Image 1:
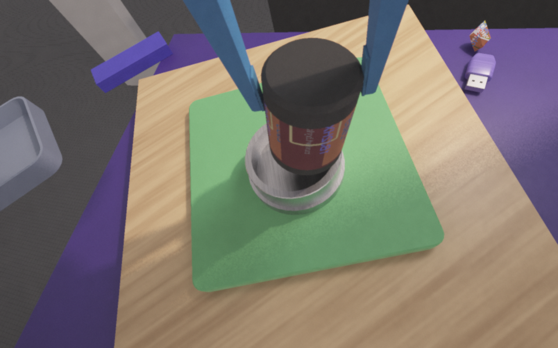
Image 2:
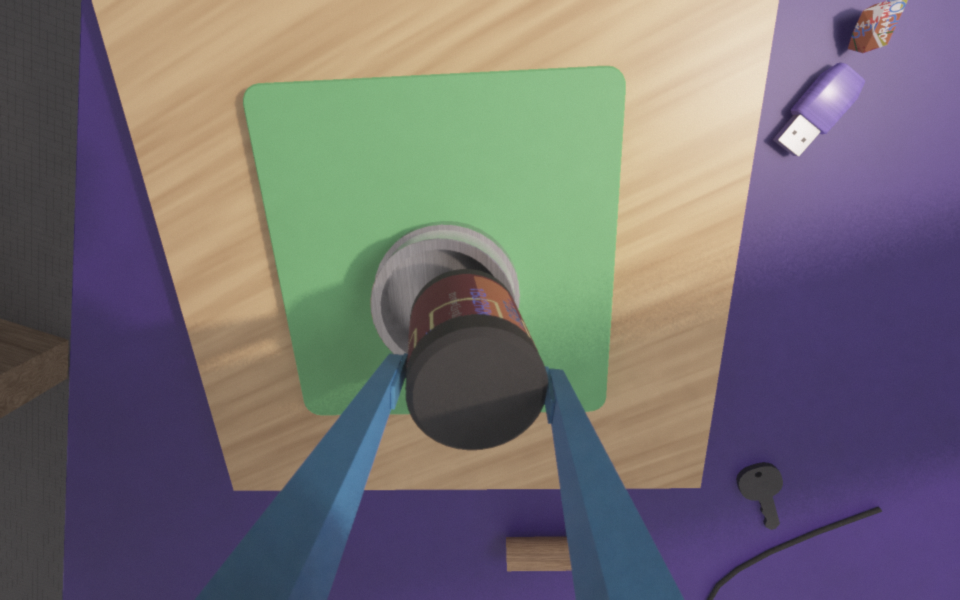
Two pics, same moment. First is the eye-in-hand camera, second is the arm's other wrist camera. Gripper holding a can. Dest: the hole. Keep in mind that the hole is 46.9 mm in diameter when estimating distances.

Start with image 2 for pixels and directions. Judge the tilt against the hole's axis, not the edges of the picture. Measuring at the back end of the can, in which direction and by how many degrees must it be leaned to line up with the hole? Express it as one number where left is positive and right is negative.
+8°
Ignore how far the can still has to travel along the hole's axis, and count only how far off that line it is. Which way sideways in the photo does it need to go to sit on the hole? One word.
left
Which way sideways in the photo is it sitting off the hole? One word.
right
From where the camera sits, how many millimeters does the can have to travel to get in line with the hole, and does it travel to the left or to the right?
8.1 mm, to the left
